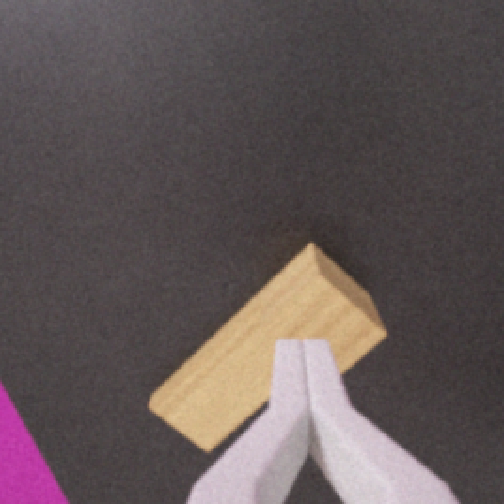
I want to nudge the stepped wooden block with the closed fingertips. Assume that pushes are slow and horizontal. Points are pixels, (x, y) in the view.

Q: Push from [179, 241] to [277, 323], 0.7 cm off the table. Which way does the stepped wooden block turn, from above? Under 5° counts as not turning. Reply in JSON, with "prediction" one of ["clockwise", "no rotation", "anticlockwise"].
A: {"prediction": "no rotation"}
